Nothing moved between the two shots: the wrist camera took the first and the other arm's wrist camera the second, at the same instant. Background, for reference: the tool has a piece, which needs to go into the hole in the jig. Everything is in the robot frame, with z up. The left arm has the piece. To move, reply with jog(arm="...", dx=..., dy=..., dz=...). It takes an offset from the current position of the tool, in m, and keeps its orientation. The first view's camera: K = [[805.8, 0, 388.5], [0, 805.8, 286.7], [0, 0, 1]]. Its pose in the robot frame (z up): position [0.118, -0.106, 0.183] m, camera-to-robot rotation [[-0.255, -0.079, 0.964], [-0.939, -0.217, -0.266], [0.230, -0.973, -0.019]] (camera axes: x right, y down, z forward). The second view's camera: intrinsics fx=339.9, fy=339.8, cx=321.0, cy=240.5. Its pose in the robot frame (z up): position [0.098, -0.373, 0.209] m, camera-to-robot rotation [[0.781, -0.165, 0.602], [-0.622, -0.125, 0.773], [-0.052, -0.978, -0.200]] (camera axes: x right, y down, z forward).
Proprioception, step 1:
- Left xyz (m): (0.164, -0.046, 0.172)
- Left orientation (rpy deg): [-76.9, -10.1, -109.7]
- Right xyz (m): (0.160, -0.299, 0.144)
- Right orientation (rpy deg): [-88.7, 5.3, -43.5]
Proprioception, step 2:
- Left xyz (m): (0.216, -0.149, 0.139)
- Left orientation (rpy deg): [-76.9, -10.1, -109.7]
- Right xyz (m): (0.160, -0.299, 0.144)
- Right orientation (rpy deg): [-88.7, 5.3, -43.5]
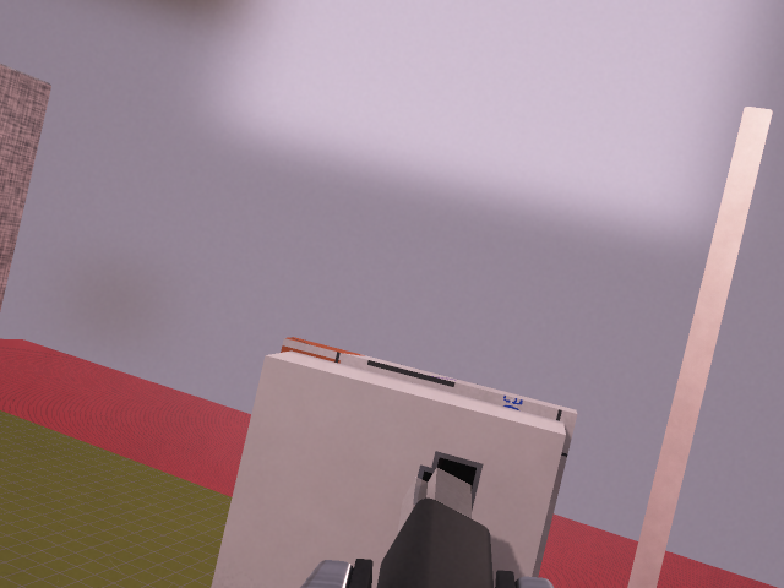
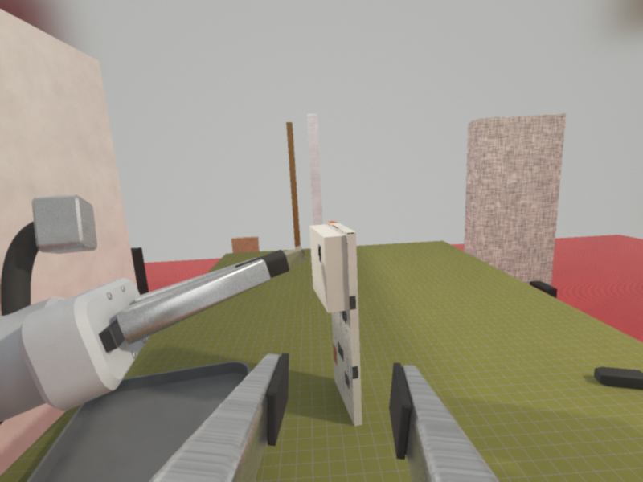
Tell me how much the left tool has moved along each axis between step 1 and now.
(0.052, -0.103, -0.033)
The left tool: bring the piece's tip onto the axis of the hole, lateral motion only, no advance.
jog(arm="left", dx=0.000, dy=-0.001, dz=-0.001)
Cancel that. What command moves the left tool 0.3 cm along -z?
jog(arm="left", dx=0.000, dy=0.000, dz=-0.003)
